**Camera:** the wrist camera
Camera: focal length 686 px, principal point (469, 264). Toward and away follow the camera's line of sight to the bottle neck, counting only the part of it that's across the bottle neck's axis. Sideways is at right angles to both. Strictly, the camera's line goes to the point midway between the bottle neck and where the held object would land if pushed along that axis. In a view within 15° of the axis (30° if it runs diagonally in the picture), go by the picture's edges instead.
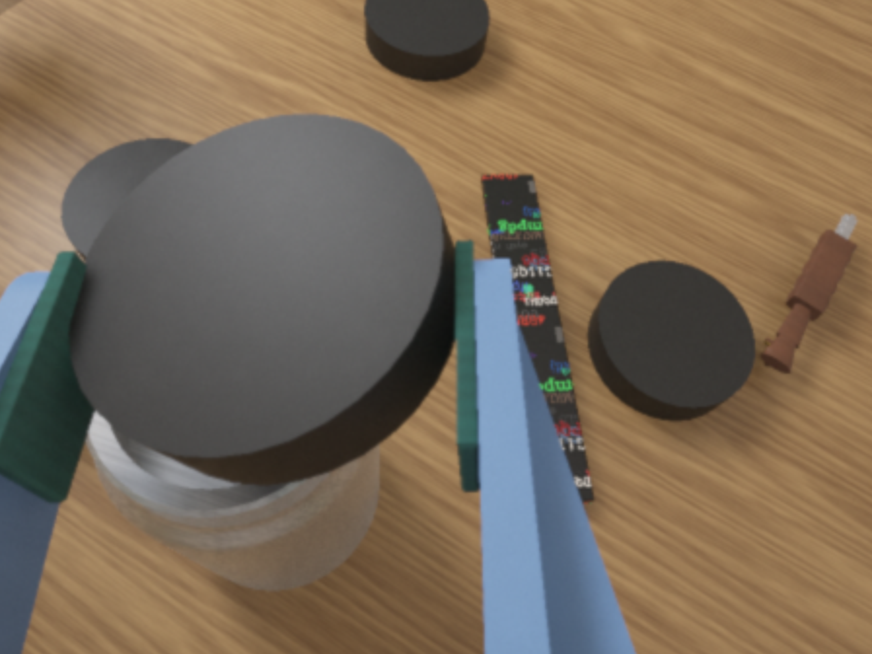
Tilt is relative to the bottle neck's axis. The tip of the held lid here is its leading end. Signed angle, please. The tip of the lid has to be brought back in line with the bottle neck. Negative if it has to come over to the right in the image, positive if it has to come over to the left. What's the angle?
15°
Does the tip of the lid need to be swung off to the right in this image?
No.
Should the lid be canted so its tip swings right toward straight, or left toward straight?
Left
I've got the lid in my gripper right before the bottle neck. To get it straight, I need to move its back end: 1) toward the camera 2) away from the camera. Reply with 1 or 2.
1
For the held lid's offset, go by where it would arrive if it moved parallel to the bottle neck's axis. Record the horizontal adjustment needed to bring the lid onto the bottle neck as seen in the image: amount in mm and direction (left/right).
13 mm left
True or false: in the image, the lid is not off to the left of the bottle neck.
True
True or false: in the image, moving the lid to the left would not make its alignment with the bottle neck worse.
True
